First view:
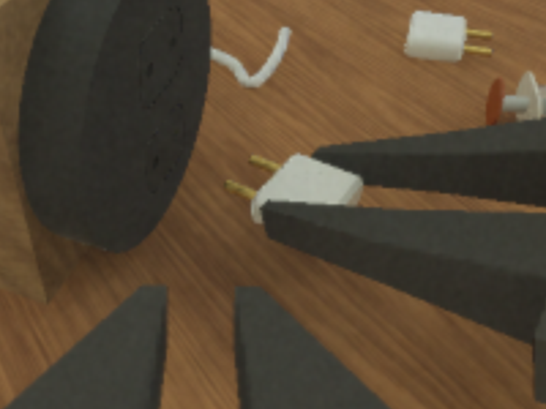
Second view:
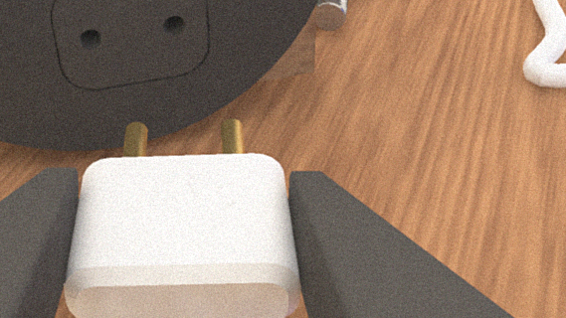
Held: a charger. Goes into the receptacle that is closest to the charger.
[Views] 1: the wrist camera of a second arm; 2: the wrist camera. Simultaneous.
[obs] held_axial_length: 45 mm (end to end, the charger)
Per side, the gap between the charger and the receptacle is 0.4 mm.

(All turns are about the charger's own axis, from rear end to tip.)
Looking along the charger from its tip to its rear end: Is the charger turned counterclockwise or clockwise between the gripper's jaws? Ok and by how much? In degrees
Clockwise, 3°
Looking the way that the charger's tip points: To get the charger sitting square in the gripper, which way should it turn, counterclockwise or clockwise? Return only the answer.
Clockwise
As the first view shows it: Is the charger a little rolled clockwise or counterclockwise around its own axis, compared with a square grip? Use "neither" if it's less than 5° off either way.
neither
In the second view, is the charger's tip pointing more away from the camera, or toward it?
Away
